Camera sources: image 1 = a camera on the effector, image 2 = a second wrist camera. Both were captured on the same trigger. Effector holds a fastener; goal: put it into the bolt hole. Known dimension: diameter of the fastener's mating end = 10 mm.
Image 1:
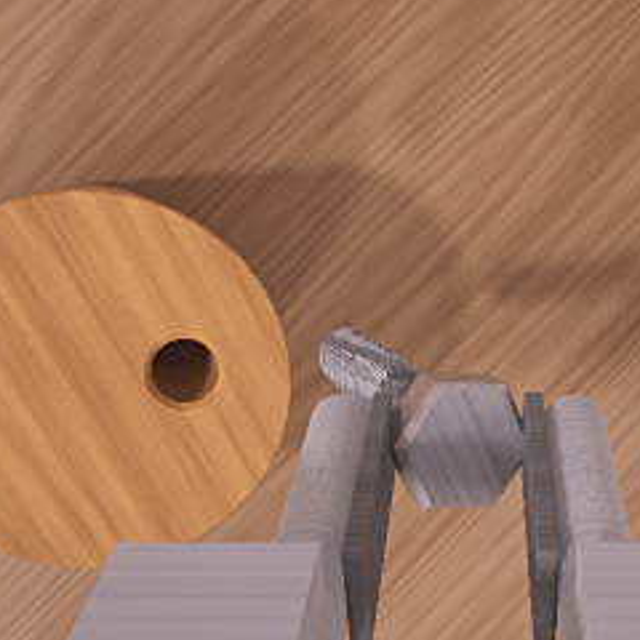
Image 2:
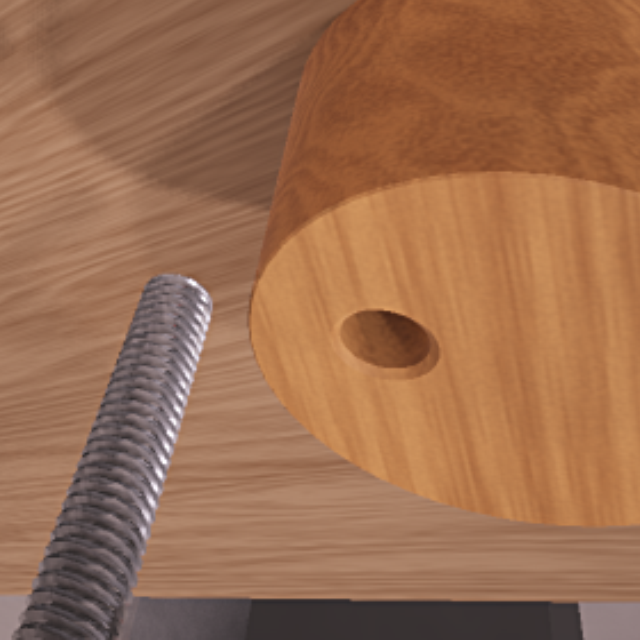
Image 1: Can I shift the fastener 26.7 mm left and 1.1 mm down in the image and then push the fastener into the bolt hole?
Yes. It's already straight, so go ahead.

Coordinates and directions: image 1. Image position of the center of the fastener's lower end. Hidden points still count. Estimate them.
[346, 354]

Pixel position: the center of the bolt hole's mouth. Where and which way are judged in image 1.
[185, 372]

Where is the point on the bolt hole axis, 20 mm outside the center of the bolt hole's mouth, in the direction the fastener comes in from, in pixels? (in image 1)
[198, 398]

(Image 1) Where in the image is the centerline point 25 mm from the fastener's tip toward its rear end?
[387, 387]

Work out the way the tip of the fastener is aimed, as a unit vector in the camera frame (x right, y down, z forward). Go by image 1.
[-0.38, -0.26, 0.89]

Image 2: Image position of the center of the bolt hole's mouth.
[383, 345]

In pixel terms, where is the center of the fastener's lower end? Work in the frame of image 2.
[178, 297]

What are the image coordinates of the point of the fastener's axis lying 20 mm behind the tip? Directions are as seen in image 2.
[139, 416]

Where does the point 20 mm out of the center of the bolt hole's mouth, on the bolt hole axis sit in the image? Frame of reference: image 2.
[375, 486]

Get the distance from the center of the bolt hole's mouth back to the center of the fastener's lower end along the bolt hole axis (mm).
1.1 mm

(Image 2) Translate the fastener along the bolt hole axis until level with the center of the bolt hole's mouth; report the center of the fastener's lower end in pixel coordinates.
[180, 291]

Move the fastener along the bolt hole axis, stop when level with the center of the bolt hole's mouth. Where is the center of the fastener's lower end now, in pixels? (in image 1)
[344, 353]
